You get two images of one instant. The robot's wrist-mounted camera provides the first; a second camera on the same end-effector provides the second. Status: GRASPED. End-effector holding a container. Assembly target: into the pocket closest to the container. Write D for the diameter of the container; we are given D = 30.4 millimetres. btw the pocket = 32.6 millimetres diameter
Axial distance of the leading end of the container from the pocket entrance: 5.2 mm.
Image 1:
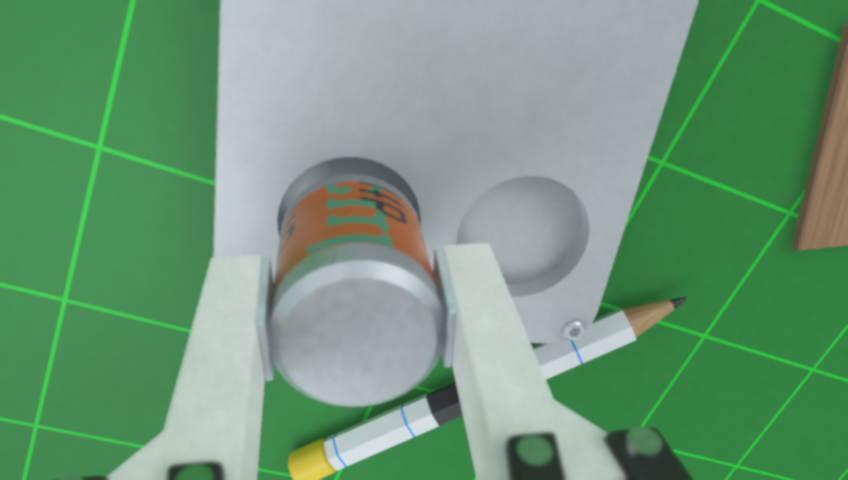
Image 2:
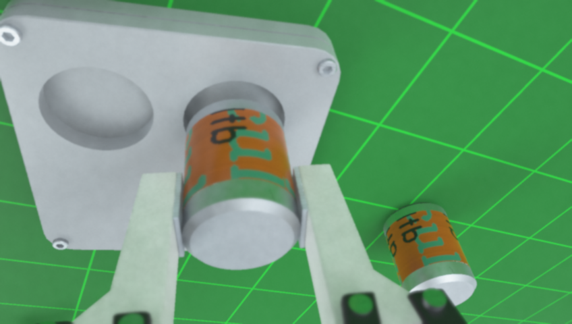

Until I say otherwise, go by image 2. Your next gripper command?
It's lined up and straight, so slide it straight in.

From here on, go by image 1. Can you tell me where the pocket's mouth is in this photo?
(350, 224)

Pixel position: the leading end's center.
(351, 234)

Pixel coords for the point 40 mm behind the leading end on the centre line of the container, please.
(358, 342)

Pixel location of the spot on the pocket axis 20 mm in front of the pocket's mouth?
(353, 268)

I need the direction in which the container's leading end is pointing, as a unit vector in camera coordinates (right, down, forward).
[-0.13, -0.46, 0.88]

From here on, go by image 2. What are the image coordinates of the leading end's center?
(235, 133)

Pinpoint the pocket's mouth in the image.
(234, 122)

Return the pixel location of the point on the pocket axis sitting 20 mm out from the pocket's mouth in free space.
(237, 167)

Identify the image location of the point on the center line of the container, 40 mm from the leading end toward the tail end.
(242, 239)

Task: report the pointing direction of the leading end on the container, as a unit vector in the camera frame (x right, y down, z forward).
[-0.12, -0.72, 0.68]

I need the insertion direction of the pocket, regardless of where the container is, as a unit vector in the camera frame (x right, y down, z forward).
[-0.12, -0.72, 0.68]

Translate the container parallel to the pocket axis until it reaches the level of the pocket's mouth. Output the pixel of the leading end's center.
(234, 122)

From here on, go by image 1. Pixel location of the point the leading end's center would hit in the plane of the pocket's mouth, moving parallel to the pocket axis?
(350, 224)
